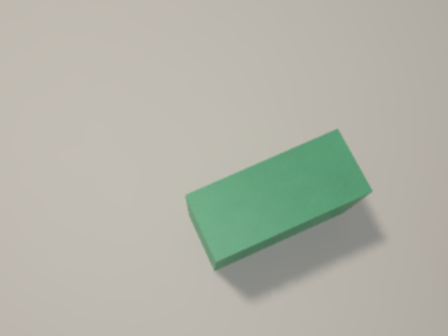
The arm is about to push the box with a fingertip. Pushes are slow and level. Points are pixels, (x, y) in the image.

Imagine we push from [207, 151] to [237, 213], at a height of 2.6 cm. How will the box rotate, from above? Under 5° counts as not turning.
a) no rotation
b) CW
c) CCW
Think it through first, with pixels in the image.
In the image, it goes mostly down.
The center of mass is at [271, 204]. Projected to the push's height, it's at [274, 200].
The push's line passes left of the center of mass.
Pushing down, left of the center of mass, turns it counterclockwise.
Answer: c
